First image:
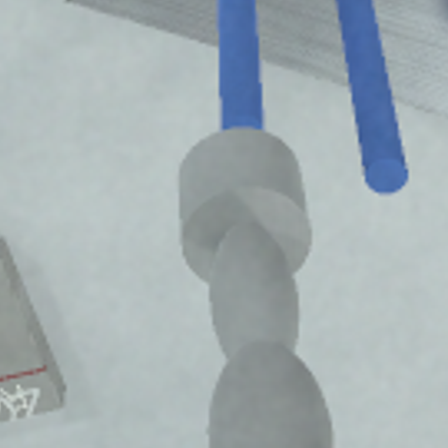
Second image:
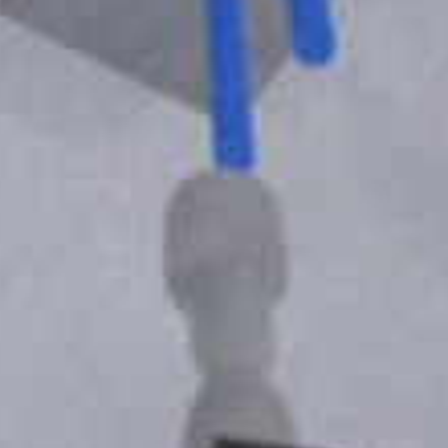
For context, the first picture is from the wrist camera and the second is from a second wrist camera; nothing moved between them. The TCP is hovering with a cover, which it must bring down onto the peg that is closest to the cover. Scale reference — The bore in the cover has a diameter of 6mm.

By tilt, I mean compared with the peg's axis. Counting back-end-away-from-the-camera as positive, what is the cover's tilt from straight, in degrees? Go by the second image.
-3 degrees
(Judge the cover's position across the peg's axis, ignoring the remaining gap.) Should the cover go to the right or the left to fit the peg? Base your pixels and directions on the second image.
It should go to the right.
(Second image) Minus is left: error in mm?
-2.0 mm
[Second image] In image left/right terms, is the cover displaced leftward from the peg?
Yes
